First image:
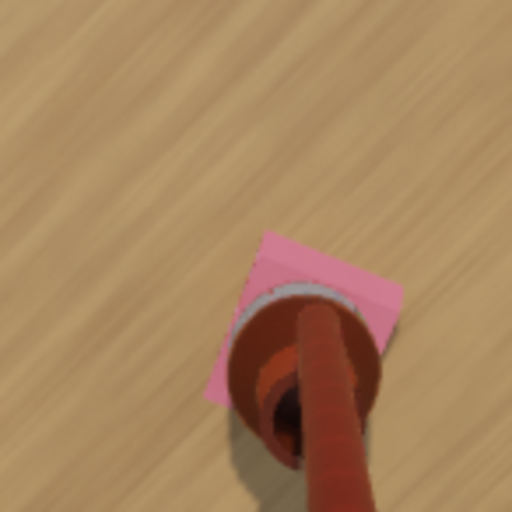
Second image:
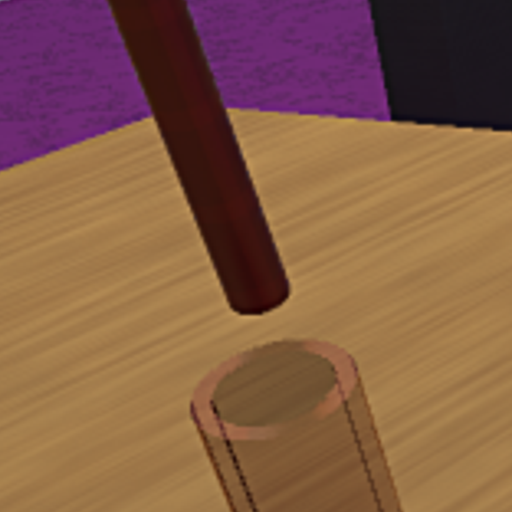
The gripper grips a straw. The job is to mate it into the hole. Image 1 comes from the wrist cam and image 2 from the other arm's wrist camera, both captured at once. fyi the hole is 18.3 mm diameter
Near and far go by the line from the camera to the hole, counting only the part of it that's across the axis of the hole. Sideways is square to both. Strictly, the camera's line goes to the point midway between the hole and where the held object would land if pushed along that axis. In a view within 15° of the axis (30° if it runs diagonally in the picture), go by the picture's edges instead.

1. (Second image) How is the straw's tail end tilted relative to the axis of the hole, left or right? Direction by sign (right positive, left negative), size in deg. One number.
-1.3
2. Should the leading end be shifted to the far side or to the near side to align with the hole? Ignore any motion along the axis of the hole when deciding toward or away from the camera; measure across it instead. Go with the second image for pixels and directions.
Near side
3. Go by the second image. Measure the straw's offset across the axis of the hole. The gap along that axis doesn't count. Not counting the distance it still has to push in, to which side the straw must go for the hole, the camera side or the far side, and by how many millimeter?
To the camera side, 22 mm.
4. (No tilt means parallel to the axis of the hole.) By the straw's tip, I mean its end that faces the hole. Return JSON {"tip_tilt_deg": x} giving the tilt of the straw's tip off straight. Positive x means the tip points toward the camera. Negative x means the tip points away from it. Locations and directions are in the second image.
{"tip_tilt_deg": -4.6}
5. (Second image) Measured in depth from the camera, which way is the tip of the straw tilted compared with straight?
Away from the camera
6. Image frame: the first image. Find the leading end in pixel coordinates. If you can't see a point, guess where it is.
(317, 325)
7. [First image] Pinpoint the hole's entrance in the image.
(312, 421)
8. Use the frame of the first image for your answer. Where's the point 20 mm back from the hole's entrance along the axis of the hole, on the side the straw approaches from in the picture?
(317, 443)
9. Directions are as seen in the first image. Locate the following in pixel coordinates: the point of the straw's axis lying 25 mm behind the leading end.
(321, 355)
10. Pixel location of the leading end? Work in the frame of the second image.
(259, 295)
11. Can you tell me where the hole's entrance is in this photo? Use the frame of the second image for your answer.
(273, 388)
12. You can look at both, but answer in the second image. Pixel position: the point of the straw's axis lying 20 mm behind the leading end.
(214, 178)
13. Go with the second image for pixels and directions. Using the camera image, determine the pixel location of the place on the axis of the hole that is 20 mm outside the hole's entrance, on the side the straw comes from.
(228, 263)
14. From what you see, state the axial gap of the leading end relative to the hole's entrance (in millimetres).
2 mm
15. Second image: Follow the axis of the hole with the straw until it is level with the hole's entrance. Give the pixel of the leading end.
(264, 309)
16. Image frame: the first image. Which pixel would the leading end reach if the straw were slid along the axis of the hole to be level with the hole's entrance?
(316, 323)
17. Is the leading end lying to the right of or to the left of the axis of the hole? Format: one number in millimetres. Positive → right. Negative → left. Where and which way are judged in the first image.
0
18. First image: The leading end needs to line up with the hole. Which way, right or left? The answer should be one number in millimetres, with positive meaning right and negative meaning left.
0
